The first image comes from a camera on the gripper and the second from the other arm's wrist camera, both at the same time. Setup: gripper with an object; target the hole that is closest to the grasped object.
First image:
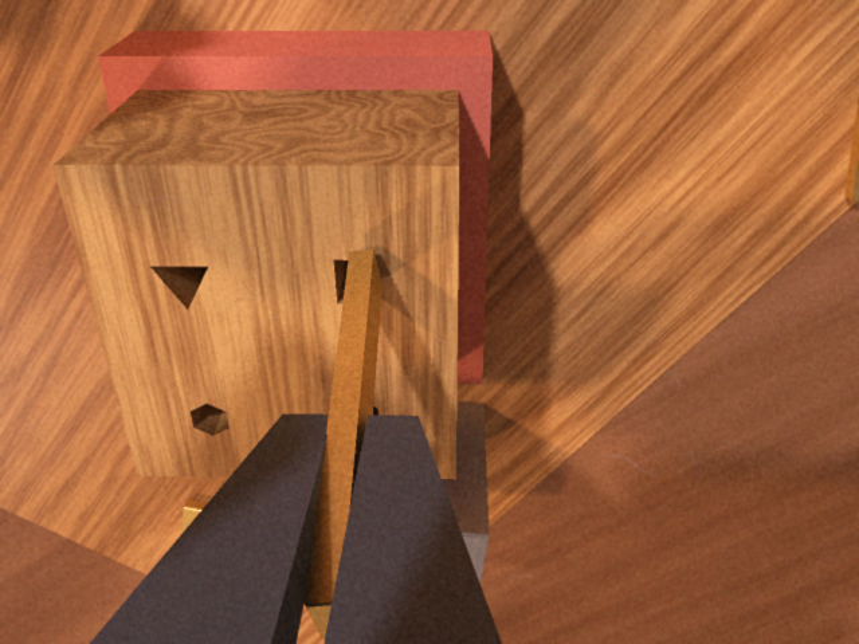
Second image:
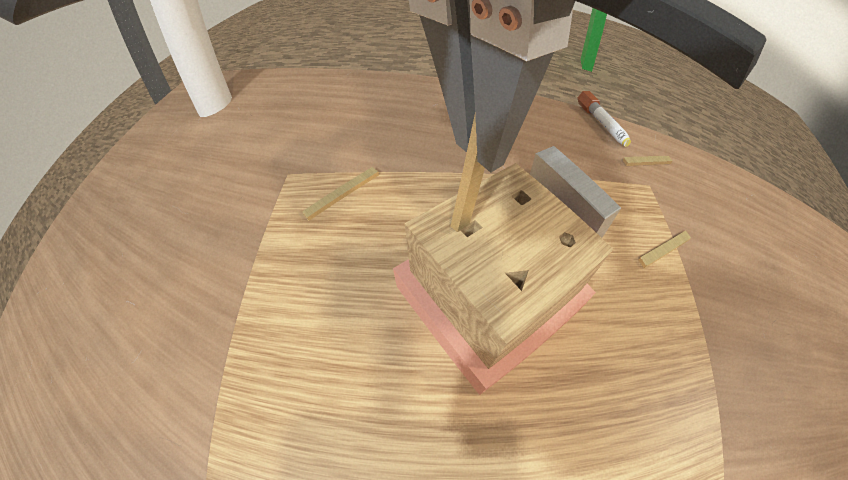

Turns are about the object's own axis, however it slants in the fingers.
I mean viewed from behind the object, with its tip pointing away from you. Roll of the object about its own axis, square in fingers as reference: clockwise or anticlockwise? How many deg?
Anticlockwise, 9°

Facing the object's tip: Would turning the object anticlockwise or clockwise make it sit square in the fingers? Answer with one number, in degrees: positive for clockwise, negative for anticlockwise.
-9

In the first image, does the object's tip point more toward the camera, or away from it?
Away

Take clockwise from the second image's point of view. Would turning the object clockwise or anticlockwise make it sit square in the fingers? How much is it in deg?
Clockwise, 9°

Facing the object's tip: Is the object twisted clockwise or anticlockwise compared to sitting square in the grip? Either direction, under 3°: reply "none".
Clockwise
